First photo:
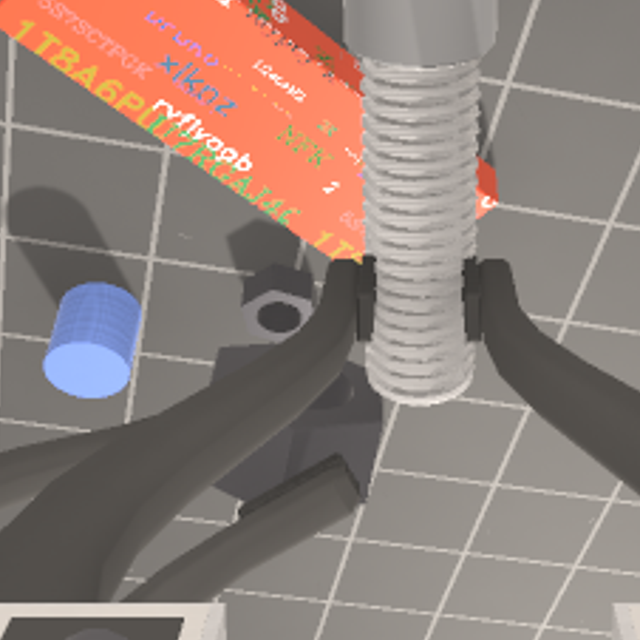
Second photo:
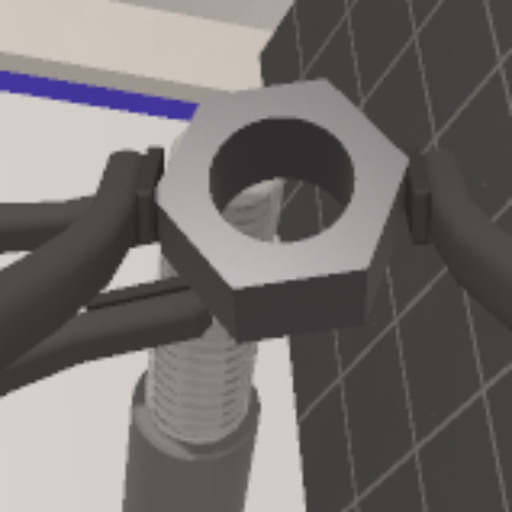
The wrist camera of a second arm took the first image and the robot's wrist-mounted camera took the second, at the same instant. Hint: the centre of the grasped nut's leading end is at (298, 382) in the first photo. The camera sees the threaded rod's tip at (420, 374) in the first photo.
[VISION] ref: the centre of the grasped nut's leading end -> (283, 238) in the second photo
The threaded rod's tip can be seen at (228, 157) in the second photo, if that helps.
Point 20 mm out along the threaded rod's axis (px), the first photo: (419, 485)
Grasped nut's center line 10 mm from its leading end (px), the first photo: (286, 442)
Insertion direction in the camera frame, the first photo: [0.00, -0.92, -0.39]
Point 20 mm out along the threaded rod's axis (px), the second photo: (243, 40)
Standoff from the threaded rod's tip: 3.9 mm
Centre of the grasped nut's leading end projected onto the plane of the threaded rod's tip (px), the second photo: (280, 260)
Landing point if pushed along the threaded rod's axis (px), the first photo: (297, 360)
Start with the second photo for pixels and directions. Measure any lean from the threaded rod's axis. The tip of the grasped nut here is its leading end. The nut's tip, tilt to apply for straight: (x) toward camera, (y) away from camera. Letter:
x
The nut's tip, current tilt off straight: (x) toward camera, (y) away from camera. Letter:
y
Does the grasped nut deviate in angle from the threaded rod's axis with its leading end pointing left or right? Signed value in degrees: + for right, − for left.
6
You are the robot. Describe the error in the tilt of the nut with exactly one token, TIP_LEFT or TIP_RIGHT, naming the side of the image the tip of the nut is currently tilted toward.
TIP_RIGHT
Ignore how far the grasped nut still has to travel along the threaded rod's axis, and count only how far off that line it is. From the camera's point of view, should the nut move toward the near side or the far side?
Toward the far side.
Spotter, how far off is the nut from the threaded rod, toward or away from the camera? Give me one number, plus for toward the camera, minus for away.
+16.3 mm
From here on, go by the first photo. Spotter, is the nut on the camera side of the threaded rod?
No
